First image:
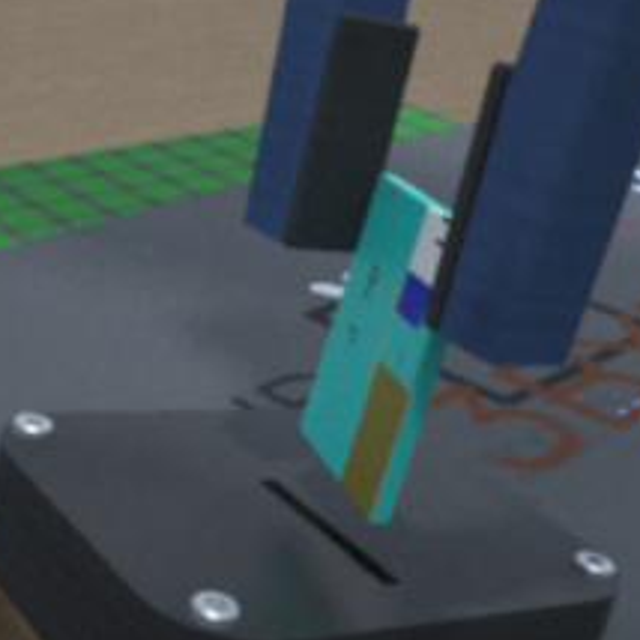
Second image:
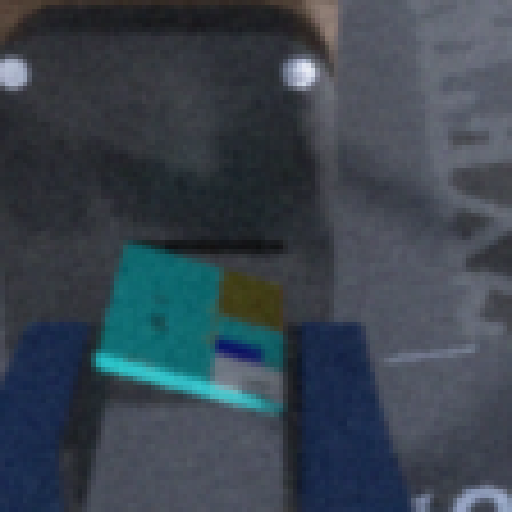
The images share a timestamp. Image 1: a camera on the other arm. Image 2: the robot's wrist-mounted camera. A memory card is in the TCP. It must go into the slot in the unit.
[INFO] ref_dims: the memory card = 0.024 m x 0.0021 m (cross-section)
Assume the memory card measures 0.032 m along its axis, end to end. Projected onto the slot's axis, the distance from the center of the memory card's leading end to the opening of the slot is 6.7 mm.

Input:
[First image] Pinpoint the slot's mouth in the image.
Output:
(326, 528)
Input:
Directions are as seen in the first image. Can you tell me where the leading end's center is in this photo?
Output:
(340, 474)
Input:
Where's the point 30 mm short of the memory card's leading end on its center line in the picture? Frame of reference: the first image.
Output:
(423, 218)
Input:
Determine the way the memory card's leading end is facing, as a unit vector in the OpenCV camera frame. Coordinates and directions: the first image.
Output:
[-0.28, 0.94, 0.19]
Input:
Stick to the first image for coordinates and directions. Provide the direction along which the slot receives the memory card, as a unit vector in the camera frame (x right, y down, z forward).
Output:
[-0.23, 0.95, 0.21]
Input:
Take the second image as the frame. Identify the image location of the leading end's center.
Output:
(203, 268)
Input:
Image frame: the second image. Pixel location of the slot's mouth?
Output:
(205, 246)
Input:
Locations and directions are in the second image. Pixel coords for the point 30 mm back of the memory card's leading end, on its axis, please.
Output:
(191, 376)
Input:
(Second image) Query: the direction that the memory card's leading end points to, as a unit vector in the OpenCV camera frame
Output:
[-0.01, -0.36, 0.93]
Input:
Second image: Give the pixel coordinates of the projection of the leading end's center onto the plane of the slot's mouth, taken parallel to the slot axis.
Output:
(205, 246)
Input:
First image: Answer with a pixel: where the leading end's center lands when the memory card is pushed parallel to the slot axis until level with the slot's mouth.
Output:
(325, 528)
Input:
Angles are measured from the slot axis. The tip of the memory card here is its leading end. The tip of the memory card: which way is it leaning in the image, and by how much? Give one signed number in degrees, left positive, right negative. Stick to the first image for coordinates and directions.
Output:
3°
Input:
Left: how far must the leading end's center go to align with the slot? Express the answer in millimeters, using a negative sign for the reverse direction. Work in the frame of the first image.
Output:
-0.1
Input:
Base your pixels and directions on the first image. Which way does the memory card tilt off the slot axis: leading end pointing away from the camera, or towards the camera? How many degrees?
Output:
Towards, 2°
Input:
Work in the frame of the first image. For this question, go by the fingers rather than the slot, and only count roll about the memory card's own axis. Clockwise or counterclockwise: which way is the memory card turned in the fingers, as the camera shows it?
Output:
clockwise
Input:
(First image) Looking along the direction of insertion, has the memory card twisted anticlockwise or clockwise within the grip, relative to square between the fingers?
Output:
clockwise
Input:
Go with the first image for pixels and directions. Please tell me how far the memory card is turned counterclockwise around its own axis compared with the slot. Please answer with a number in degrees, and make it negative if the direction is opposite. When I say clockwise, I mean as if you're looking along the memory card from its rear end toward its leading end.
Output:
-18
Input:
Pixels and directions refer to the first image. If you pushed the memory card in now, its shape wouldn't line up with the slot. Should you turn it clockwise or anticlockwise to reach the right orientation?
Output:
Turn it anticlockwise.
